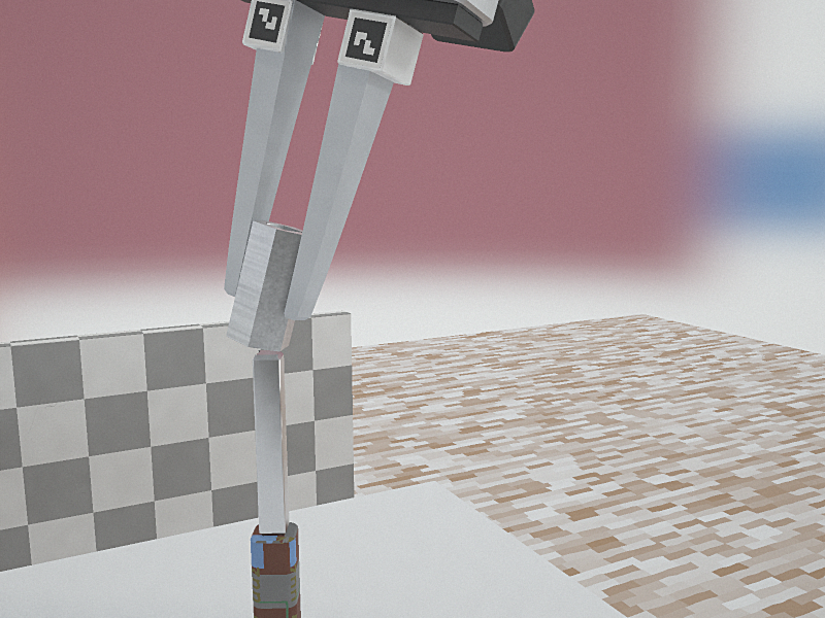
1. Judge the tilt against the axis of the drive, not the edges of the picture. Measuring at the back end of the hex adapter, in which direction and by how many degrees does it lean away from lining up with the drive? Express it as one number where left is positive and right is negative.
-15.1°
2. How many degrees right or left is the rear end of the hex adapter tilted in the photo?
15.1° right.
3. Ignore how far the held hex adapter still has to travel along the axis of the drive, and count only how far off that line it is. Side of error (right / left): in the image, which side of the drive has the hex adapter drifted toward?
Left
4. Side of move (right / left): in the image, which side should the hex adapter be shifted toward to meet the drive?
Right
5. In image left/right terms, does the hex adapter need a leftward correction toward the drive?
No
